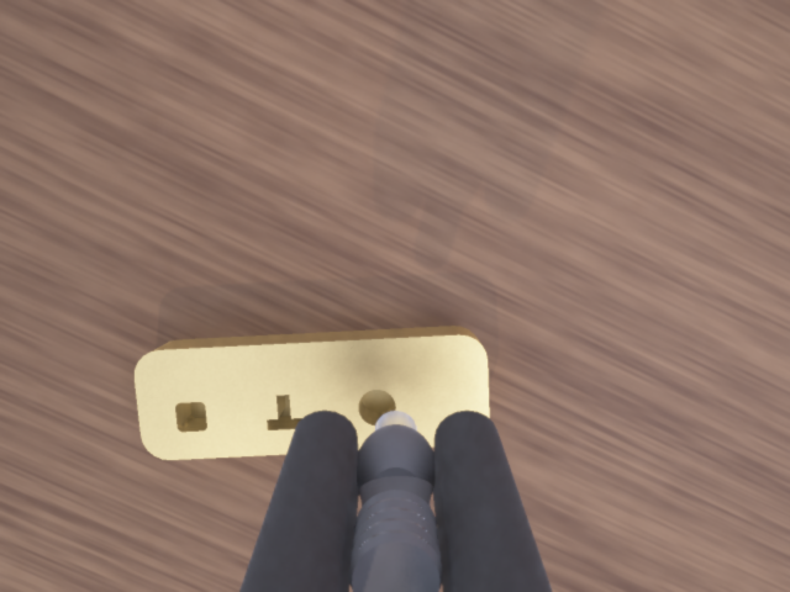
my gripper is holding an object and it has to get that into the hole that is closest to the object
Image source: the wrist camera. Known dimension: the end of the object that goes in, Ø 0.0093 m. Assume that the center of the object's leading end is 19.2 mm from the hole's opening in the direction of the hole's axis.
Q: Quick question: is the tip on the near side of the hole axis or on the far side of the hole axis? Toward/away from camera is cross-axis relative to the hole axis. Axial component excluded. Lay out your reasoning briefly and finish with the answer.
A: Tip at (395, 430), hole at (377, 407)
Gap along the axis ≈ 19.2 mm
Pushed straight in, it lands at (395, 402)
Its miss has a component of 5.9 px to the near side
Scale that way ≈ 3.83 px/mm
Offset = 5.9 / 3.83 = 1.5 mm
So: near side
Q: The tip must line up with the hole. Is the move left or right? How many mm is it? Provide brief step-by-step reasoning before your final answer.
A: Tip at (395, 430), hole at (377, 407)
Gap along the axis ≈ 19.2 mm
Pushed straight in, it lands at (395, 402)
Its miss has a component of 18.5 px right
Scale that way ≈ 3.97 px/mm
Offset = 18.5 / 3.97 = 4.7 mm
So: 4.7 mm left
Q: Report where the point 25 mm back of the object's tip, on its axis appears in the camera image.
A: (395, 481)
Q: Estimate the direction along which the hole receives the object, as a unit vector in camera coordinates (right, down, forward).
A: [0.00, -0.13, 0.99]
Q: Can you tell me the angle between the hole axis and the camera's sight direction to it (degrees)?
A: 19
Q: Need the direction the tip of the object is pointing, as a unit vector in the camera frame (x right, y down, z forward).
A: [0.00, -0.13, 0.99]
